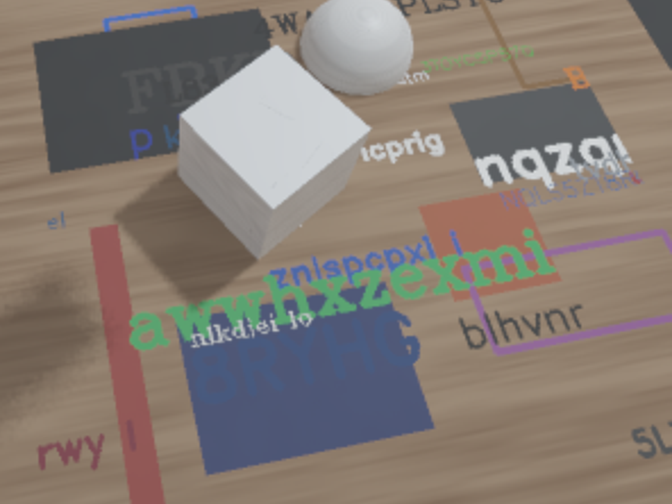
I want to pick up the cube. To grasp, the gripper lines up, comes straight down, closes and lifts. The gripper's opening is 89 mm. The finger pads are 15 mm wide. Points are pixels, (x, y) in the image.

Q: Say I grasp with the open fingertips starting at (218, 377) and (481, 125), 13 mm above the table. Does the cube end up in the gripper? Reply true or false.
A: false
